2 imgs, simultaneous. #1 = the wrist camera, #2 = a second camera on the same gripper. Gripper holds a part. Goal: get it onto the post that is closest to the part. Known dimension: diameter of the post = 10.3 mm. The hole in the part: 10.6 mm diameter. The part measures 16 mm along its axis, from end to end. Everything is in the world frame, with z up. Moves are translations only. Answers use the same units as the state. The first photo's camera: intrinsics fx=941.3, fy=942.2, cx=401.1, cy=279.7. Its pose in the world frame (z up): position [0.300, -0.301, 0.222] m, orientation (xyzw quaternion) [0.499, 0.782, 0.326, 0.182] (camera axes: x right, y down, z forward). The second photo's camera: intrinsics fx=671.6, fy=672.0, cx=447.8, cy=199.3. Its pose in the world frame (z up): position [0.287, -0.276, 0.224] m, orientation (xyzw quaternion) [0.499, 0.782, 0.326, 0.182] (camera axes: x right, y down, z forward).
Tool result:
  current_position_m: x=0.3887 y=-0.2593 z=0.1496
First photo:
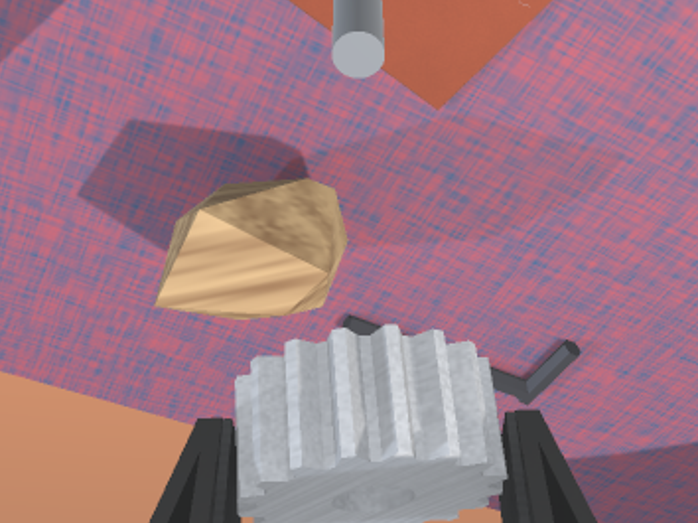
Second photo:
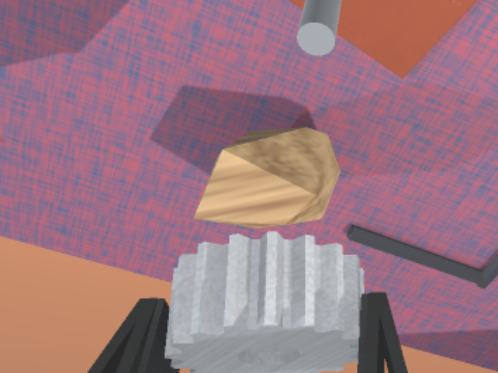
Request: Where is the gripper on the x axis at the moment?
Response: 0.3887 m
